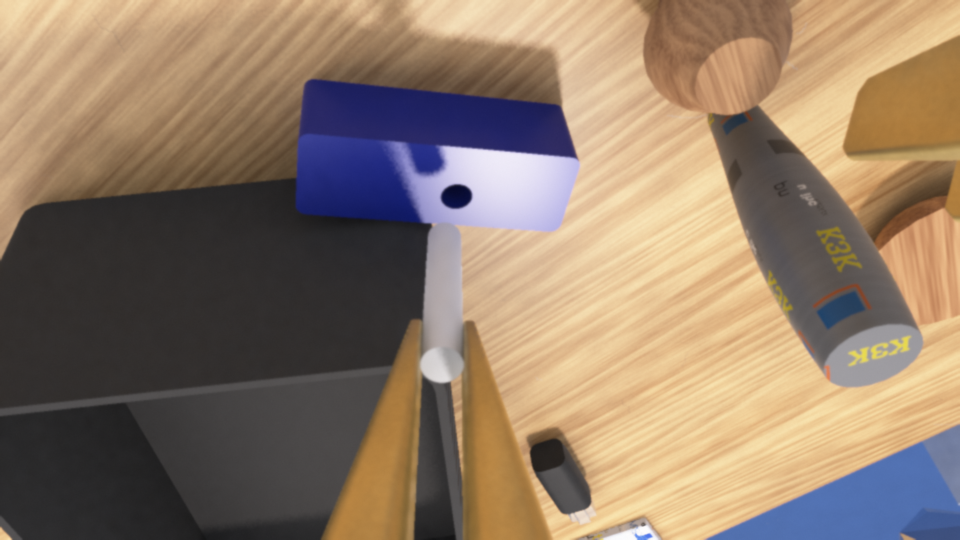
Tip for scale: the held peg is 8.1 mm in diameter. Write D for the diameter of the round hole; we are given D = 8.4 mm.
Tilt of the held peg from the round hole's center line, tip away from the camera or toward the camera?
Away

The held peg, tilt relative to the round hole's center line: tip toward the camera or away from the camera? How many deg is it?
Away, 15.9°

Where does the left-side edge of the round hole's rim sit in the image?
[440, 198]

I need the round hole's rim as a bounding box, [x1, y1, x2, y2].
[440, 183, 472, 209]

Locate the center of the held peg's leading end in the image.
[444, 237]

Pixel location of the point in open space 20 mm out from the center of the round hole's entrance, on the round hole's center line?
[463, 248]

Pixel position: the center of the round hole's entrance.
[456, 196]

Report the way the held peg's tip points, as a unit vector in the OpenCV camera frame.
[-0.03, -0.48, 0.88]

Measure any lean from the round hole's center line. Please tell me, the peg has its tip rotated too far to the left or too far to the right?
Too far to the right.

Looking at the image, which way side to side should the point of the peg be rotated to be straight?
Left

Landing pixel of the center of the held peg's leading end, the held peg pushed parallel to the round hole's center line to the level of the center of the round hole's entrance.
[440, 198]

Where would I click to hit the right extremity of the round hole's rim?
[472, 194]

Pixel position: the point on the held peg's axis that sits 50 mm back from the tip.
[442, 352]
